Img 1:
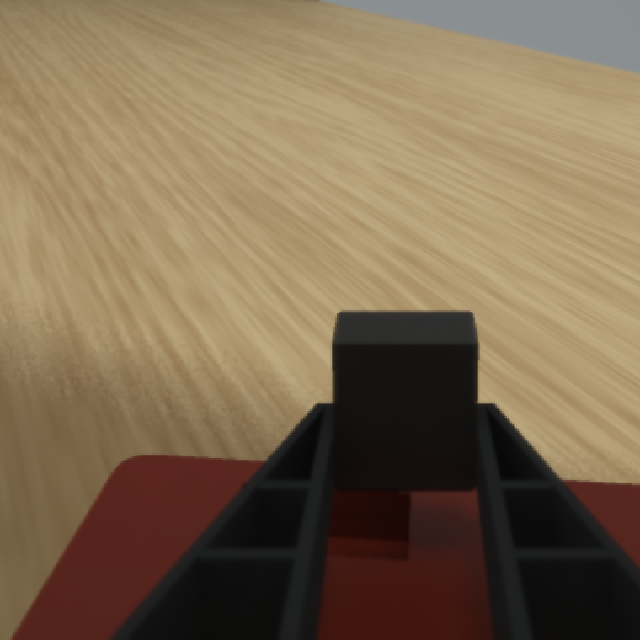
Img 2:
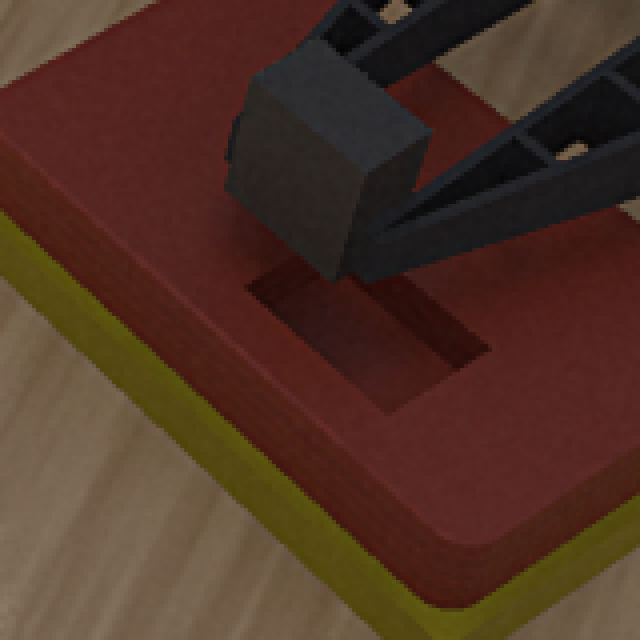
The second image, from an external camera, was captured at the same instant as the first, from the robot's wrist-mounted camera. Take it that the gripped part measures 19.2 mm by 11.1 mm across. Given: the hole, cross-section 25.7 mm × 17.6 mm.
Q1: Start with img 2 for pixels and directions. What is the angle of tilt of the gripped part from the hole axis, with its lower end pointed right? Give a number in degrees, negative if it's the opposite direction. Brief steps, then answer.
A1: Lower end at (308, 219)
20 mm back along its center line: (337, 114)
If it were straight, that would be at (331, 109)
The difference has a component of 7.2 px right
At about 8.56 px/mm, that's 7.2 / 8.56 = 0.8 mm
Its tail end leans asin(0.8 / 20) = 2° that way, so its lower end points left
So: -2
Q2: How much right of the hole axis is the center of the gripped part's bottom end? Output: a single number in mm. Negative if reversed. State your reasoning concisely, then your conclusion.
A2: Lower end at (308, 219), hole at (365, 317)
Gap along the axis ≈ 8.1 mm
Pushed straight in, it lands at (300, 260)
Its miss has a component of 76.7 px left
Scale that way ≈ 8.16 px/mm
Offset = 76.7 / 8.16 = 9.4 mm
So: -9.4
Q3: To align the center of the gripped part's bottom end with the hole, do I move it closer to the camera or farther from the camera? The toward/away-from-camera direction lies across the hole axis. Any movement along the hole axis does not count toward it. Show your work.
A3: Img 2: lower end at (308, 219), hole at (365, 317)
Img 1: lower end at (405, 473), hole at (320, 519)
Let g be the gap along the axis, d the offset away from img 2's camera, and s the offset to the right in img 2
s ≈ -9.4 mm
In img 2 it looks 10.5 mm out along the axis: 0.65 g + 0.76 d + 0.01 s = 10.5
In img 1 it looks 6.3 mm out along the axis: 0.85 g - 0.45 d - 0.28 s = 6.3
Solving: g = 8.1 mm, d = 7.1 mm
So: closer
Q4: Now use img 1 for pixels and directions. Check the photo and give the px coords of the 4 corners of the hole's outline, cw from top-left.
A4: (242, 482), (411, 492), (408, 560), (219, 549)
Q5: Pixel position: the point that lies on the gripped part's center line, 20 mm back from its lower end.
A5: (405, 342)
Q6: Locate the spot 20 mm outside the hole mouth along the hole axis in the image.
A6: (324, 391)
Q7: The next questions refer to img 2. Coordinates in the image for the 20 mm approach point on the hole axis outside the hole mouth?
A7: (391, 212)
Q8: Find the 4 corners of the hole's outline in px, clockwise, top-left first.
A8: (242, 287), (345, 224), (492, 348), (387, 415)
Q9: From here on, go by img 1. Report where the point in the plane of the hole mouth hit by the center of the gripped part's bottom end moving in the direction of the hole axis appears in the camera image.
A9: (402, 524)
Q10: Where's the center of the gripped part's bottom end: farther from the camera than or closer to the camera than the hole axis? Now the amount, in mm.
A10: closer, 0.5 mm
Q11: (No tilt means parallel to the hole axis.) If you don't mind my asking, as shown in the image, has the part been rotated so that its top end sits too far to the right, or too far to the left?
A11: Its top end sits 3° too far to the left.
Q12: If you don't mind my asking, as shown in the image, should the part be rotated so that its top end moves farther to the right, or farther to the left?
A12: Its top end should move 3° farther to the right.
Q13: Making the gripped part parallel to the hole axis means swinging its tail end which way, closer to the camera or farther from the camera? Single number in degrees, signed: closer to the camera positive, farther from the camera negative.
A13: 0
